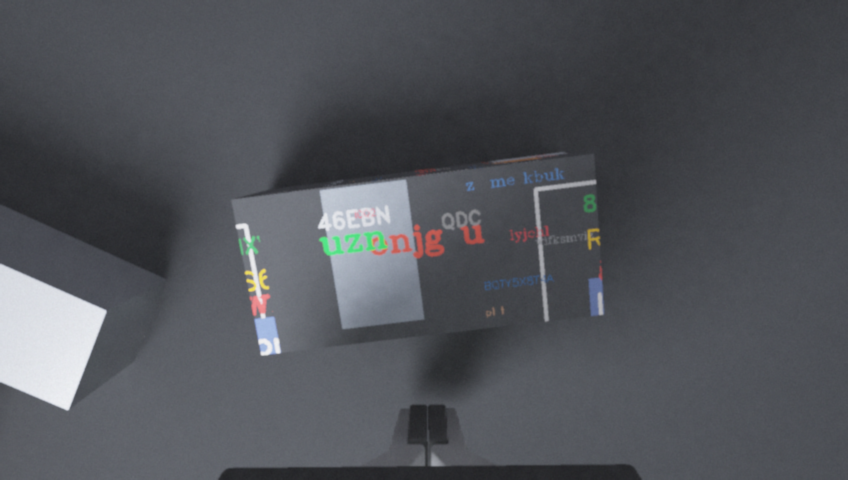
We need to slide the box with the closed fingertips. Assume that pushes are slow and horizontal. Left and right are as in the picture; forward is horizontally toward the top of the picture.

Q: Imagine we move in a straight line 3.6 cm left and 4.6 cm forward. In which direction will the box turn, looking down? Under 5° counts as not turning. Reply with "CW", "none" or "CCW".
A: CW

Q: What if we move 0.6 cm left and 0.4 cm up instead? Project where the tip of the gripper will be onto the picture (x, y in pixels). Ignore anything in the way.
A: (407, 430)
